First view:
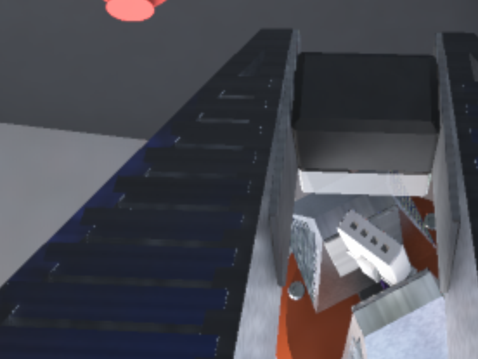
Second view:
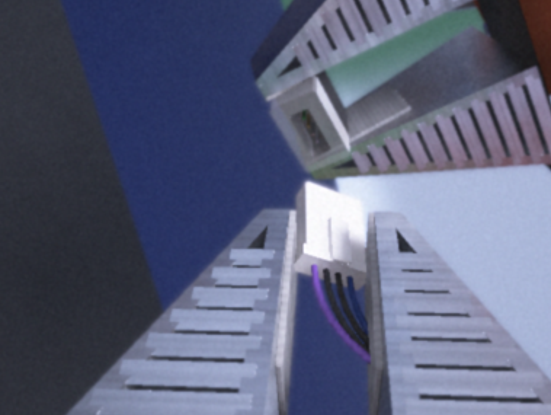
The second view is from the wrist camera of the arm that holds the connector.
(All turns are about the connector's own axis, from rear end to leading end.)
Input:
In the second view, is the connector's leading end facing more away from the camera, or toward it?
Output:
Away
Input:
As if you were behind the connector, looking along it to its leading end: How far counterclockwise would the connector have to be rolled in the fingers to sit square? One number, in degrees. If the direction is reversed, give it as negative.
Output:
28
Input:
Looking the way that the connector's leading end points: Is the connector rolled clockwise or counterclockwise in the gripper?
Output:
Clockwise
